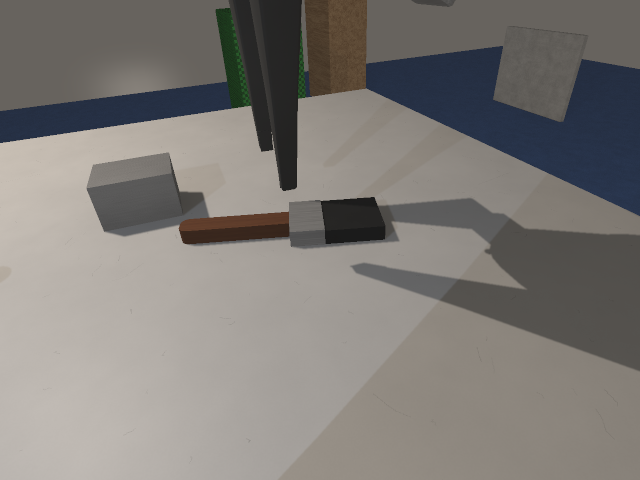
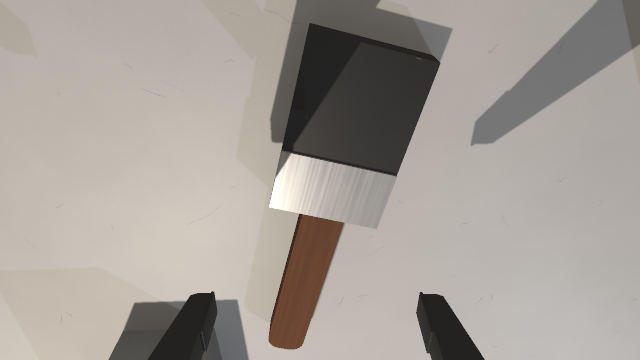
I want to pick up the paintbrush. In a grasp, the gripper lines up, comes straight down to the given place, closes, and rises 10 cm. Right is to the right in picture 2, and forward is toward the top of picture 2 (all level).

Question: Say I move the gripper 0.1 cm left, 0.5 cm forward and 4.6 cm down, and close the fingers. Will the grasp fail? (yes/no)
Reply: no

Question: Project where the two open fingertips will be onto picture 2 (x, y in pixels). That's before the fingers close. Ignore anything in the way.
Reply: [235, 212] and [393, 212]
